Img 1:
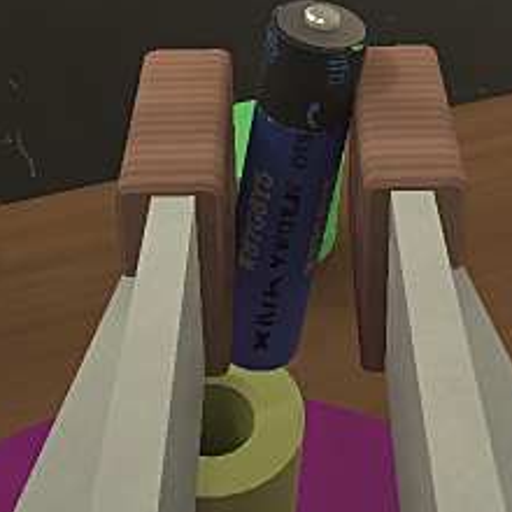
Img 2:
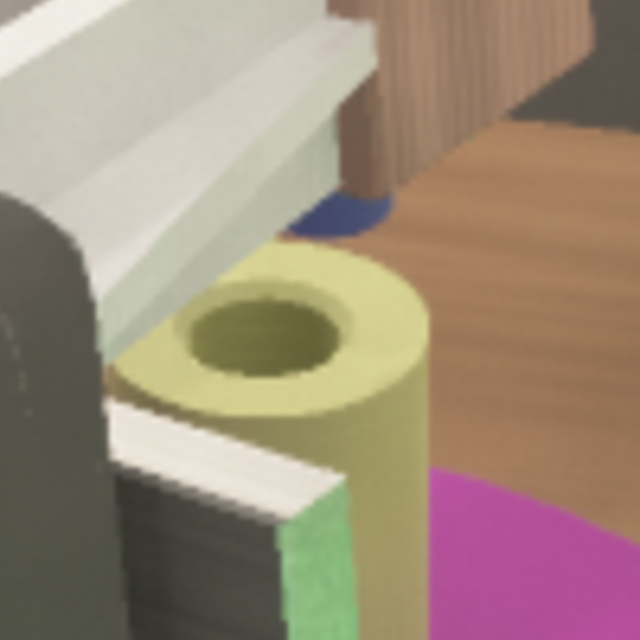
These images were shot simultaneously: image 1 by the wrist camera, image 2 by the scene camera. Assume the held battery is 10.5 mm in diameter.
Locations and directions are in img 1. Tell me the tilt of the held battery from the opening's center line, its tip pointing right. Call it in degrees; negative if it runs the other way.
-6
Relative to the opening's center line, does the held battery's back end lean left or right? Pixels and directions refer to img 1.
Right
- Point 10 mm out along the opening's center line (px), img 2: [262, 206]
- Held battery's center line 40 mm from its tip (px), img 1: [314, 55]
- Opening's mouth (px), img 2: [264, 327]
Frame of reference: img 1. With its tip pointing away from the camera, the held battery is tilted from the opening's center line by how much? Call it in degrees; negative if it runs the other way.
0
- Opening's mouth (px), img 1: [211, 413]
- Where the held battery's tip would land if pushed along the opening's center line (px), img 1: [249, 412]
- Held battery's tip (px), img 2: [318, 199]
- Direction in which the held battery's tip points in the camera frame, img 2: [0.00, 0.80, 0.59]
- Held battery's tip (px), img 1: [255, 339]
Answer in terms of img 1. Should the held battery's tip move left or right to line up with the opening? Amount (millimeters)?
Left, 5 mm
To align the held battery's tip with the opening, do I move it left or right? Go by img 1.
Left
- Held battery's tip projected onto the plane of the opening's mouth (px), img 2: [318, 347]
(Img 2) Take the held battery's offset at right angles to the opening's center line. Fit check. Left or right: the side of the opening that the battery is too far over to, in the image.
Right
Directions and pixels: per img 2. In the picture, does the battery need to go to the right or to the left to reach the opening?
It needs to go to the left.
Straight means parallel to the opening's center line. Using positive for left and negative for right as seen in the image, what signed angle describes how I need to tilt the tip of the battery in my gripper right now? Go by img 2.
-5°
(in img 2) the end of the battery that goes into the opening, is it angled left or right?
left
